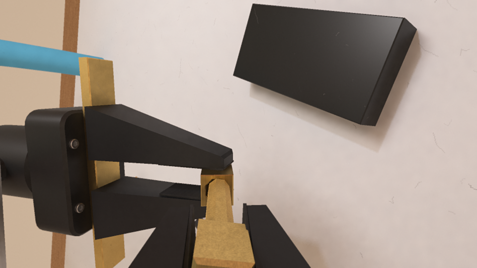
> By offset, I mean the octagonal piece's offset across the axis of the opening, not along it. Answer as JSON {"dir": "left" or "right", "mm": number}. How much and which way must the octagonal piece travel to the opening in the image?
{"dir": "left", "mm": 0.7}
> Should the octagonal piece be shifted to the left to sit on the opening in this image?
Yes
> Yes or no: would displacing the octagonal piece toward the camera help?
No
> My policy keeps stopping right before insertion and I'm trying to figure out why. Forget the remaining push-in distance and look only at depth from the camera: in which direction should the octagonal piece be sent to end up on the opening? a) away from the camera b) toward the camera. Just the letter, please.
a
